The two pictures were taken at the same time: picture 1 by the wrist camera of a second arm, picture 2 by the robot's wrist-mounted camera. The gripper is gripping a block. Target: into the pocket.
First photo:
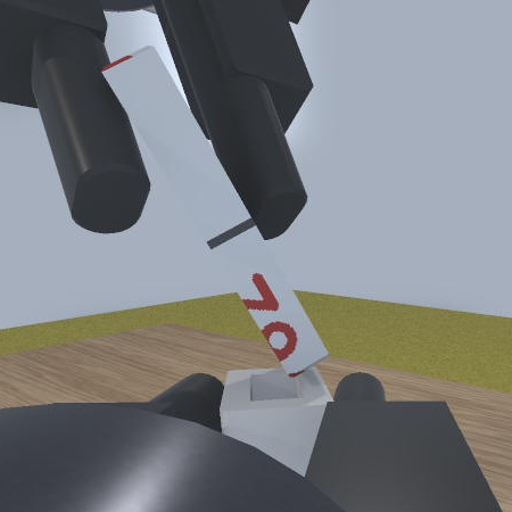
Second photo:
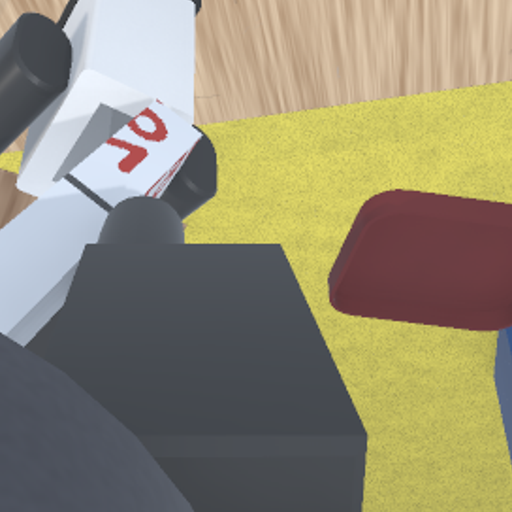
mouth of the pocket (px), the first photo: (275, 385)
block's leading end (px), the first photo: (304, 360)
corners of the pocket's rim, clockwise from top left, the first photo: (250, 374), (295, 372), (304, 397), (250, 401)
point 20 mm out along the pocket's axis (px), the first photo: (269, 302)
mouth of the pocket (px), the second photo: (101, 154)
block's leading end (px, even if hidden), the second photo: (154, 157)
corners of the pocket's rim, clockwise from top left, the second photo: (100, 102), (154, 126), (101, 200), (51, 180)
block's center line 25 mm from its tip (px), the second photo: (93, 215)
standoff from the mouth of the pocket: 4.1 mm
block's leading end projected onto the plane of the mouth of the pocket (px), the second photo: (155, 143)
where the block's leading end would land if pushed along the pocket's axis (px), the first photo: (305, 375)
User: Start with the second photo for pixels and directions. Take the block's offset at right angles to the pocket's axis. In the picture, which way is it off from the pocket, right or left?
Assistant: right
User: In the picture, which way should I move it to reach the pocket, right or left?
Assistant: left
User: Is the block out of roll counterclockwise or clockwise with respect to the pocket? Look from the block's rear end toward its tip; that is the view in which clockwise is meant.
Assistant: counterclockwise
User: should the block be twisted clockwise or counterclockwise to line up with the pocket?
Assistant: clockwise
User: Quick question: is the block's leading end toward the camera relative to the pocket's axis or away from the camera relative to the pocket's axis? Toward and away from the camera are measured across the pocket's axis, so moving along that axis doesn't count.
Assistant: toward
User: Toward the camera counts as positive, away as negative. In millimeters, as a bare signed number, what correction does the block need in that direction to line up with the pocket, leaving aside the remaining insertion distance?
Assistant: -4.5
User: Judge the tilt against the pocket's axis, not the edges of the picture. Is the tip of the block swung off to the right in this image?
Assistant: Yes.
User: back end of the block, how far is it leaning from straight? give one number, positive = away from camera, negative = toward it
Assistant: -12.7°
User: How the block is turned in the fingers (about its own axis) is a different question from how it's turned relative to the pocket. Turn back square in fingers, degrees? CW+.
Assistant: -30.0°
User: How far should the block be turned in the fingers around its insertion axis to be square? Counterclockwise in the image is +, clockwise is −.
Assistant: 30.0°
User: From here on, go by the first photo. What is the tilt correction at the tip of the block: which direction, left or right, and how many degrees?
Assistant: Left, 27.5°
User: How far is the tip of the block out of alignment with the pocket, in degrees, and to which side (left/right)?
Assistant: 27.5 degrees, right
